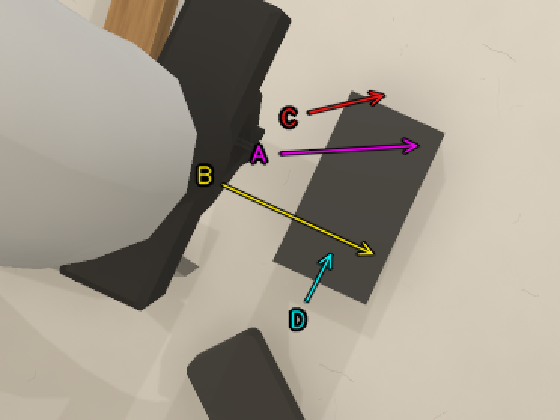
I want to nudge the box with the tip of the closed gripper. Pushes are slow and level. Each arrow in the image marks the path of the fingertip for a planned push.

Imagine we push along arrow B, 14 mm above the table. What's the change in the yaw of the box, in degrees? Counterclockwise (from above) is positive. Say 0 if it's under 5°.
49
